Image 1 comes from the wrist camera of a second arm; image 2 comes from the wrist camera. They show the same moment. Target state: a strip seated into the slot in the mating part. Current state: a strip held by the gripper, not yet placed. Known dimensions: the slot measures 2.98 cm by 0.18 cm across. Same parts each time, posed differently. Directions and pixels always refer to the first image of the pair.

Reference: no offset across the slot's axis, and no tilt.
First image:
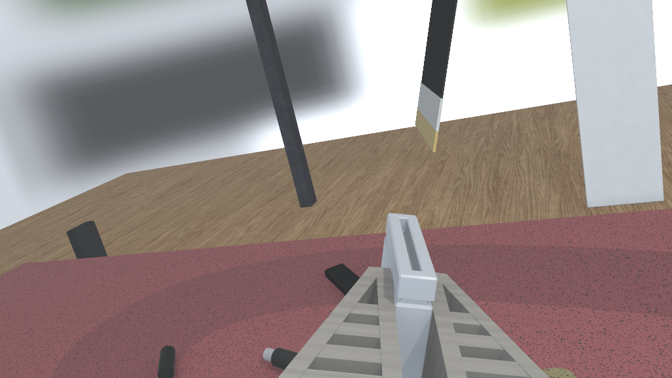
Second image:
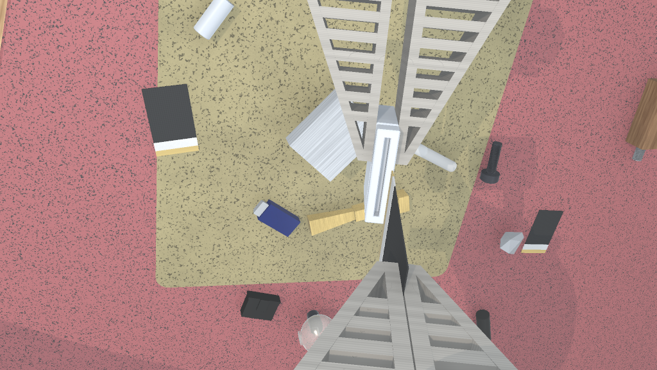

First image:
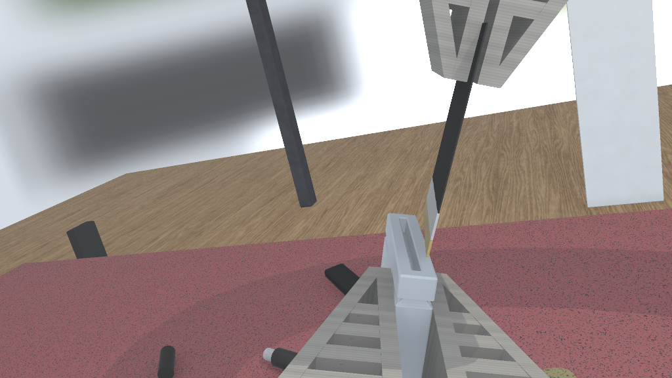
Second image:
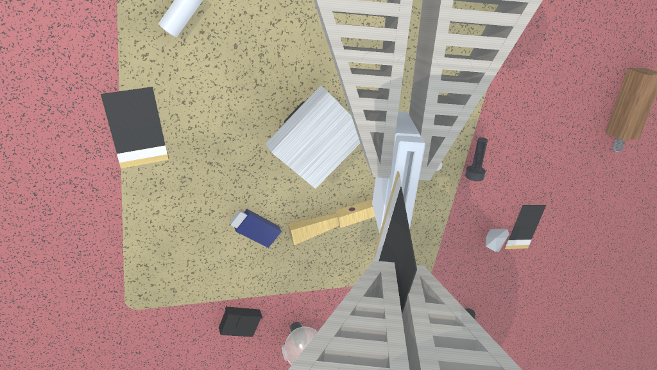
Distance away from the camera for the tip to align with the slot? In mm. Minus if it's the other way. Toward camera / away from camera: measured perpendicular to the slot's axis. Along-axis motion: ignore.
-6

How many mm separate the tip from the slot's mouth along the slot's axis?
0 mm

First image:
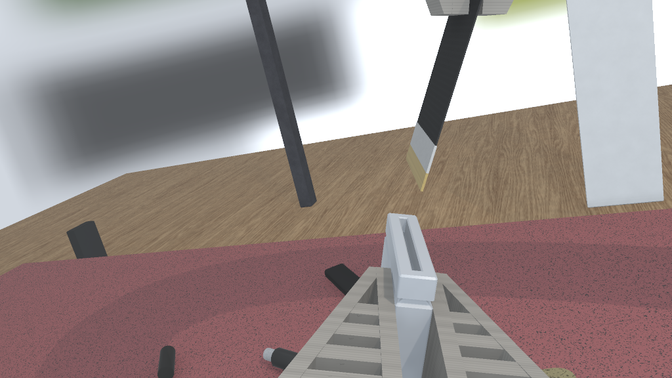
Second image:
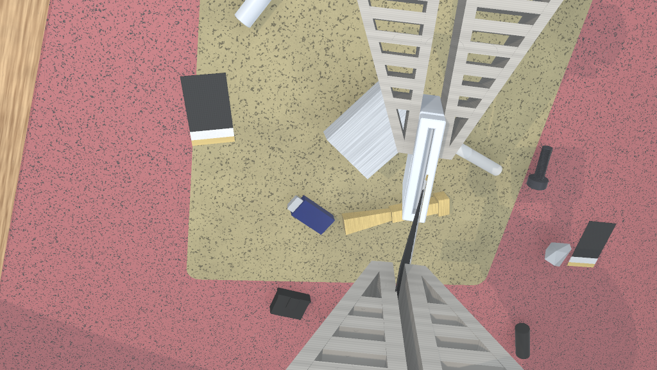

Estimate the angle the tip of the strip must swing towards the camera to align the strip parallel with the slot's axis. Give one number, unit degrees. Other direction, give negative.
-1.8

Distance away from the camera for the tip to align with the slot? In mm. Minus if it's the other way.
-8

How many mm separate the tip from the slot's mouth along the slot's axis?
14 mm
